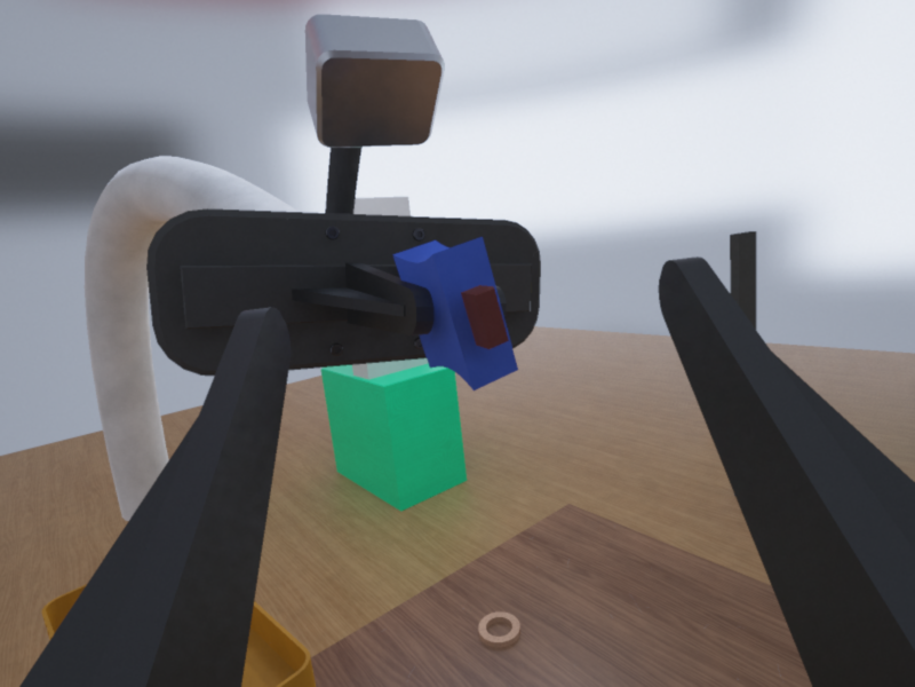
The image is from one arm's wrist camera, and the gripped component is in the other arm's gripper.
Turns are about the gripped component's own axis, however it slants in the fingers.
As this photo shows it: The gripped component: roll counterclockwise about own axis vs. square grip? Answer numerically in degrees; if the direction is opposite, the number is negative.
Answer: 18

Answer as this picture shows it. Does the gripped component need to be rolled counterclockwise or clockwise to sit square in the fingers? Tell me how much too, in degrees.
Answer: clockwise, 18°
